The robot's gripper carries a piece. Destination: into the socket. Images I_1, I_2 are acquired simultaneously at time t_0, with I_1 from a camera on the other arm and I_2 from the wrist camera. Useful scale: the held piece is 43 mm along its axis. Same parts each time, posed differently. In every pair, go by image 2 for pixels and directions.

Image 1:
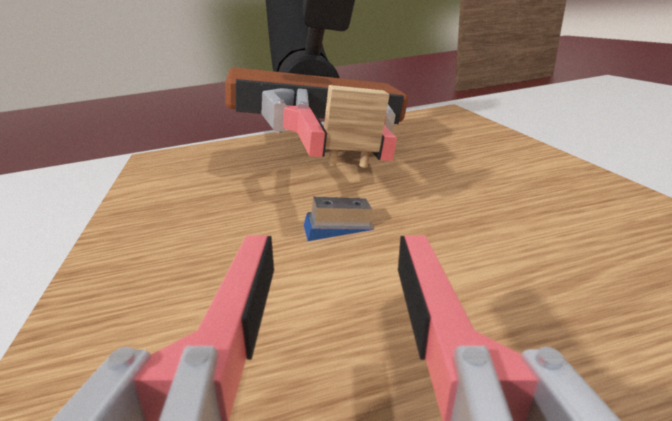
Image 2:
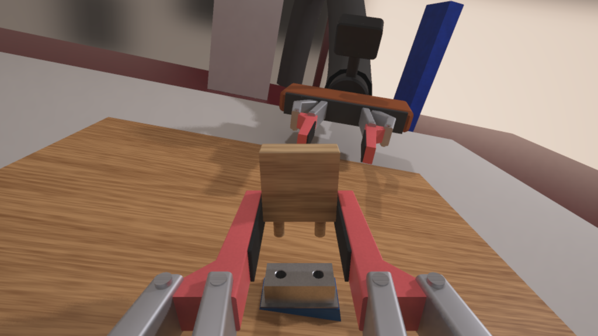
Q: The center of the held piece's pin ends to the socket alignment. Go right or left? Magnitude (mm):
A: 0 mm

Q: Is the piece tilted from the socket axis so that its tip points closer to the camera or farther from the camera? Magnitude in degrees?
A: 0°

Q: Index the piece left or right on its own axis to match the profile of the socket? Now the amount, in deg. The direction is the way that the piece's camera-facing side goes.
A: 0°

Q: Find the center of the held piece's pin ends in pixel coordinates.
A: [299, 235]

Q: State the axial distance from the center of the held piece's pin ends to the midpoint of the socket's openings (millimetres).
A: 24

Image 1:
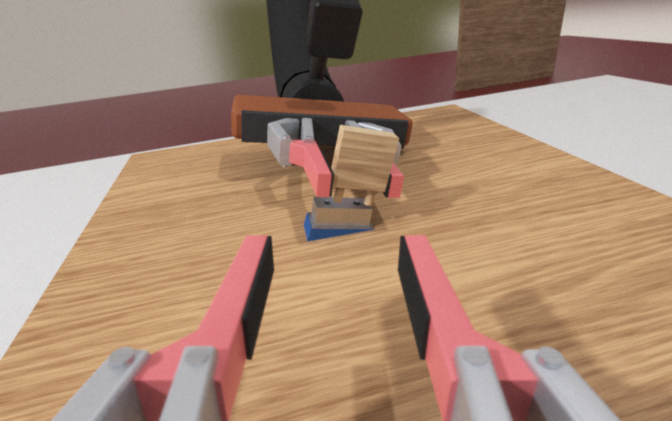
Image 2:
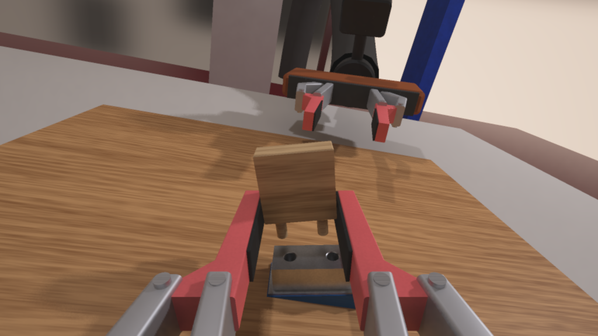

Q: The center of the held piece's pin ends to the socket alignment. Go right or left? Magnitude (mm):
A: 4 mm right

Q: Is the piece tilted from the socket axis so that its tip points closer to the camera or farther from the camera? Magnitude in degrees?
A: 0°

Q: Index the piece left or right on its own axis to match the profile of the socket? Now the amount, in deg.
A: 0°

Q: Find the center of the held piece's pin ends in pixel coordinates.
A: [302, 235]

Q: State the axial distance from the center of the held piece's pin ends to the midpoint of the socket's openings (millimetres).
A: 5

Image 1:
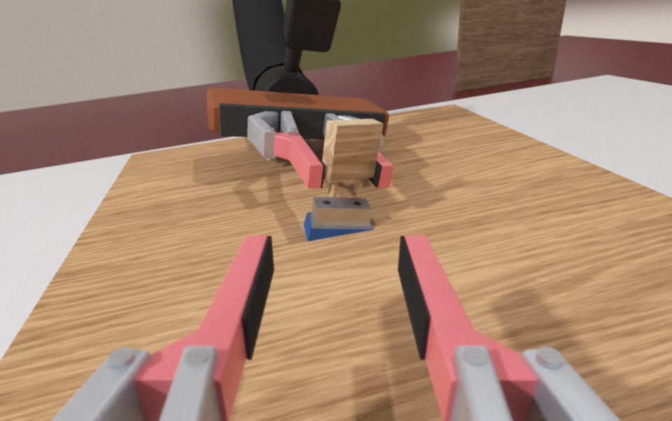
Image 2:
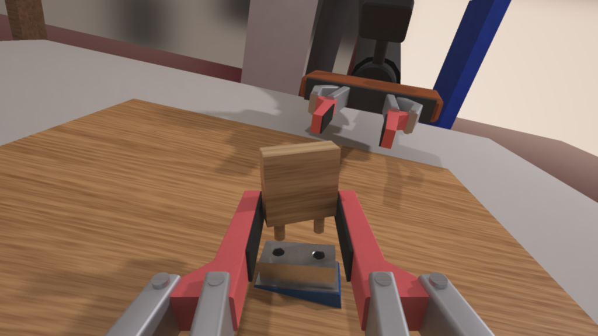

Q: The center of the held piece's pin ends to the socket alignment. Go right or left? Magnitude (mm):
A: 1 mm left

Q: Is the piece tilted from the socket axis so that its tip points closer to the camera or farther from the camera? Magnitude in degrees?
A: 0°

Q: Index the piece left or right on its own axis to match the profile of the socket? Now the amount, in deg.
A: 23° left

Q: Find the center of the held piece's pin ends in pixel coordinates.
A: [299, 235]

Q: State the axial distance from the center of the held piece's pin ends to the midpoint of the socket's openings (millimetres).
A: 8

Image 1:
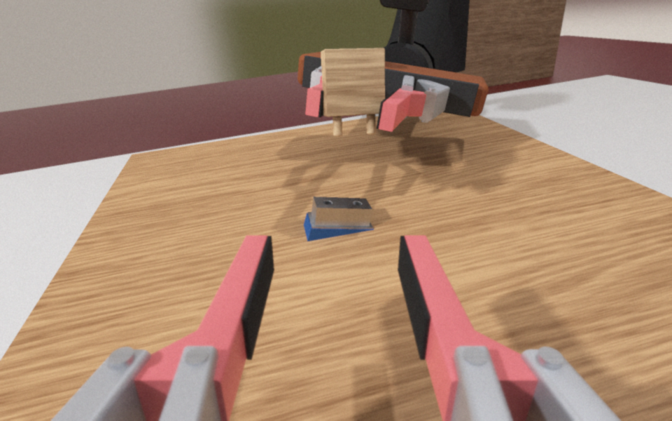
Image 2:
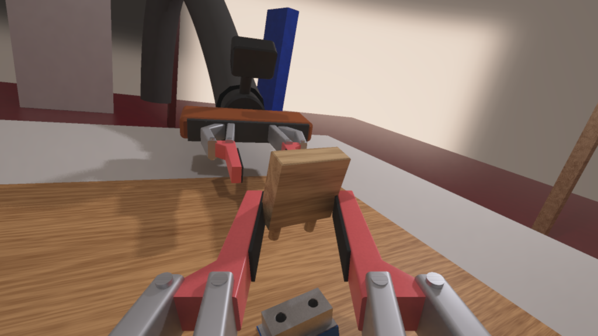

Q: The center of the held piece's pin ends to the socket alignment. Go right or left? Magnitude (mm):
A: 2 mm right

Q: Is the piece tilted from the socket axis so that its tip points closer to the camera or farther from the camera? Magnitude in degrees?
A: 7° farther

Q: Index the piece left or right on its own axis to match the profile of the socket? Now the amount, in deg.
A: 1° left

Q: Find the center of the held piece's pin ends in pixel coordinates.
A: [291, 233]

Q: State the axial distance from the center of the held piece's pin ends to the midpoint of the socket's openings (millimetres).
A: 44

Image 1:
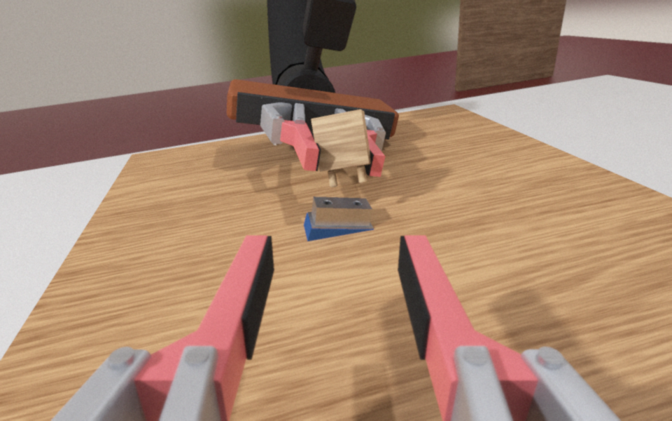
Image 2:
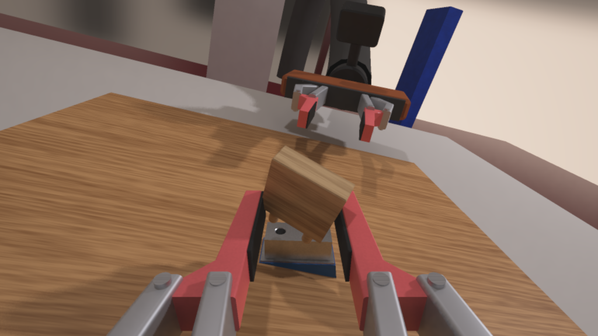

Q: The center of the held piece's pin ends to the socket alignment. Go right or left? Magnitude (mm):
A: 5 mm right

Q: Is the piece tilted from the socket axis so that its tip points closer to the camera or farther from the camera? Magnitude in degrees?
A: 23° farther

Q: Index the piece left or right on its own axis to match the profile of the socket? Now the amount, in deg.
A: 25° right

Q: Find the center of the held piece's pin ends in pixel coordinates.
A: [289, 229]

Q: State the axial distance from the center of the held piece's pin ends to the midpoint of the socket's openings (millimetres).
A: 8

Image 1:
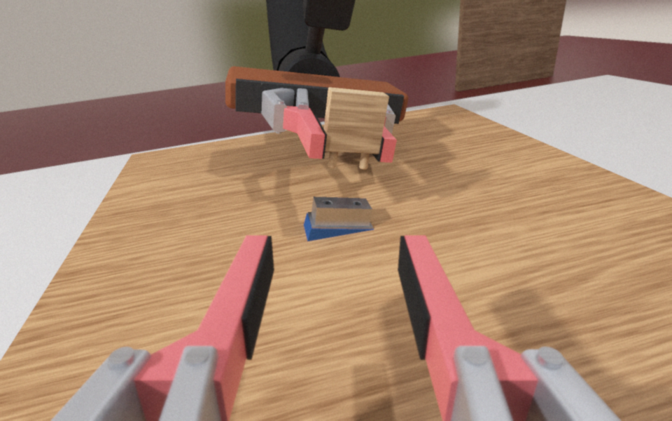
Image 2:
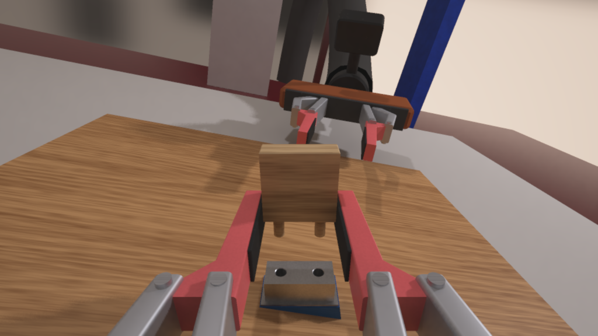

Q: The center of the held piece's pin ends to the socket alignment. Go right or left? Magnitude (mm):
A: 0 mm

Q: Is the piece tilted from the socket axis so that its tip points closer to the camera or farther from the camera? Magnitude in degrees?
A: 0°

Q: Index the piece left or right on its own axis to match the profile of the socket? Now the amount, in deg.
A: 0°

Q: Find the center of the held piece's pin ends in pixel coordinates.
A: [299, 235]

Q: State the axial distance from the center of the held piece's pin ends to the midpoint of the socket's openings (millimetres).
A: 23
